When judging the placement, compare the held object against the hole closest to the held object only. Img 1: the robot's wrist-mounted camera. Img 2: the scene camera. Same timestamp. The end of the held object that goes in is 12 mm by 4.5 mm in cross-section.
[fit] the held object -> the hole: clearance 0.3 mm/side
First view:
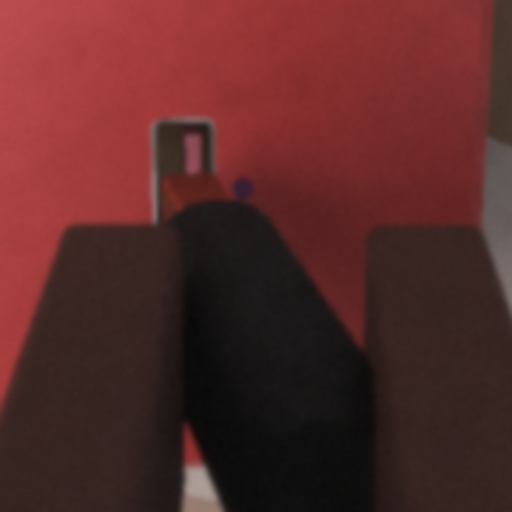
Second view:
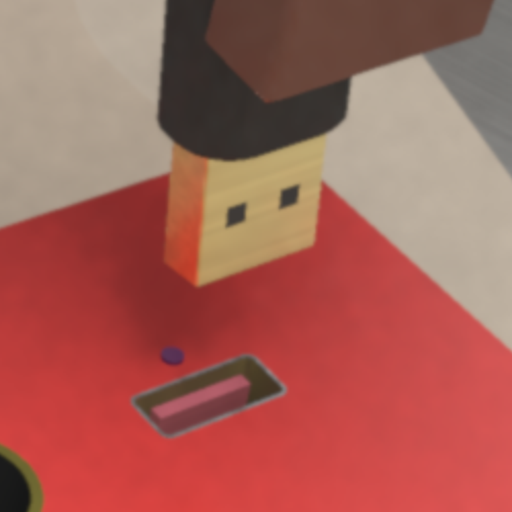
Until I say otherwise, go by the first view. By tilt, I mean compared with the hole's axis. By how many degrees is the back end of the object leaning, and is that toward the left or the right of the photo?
7.8°, toward the right.
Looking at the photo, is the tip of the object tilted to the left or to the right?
To the left.
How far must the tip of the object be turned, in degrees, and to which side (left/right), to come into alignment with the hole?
7.8 degrees, right
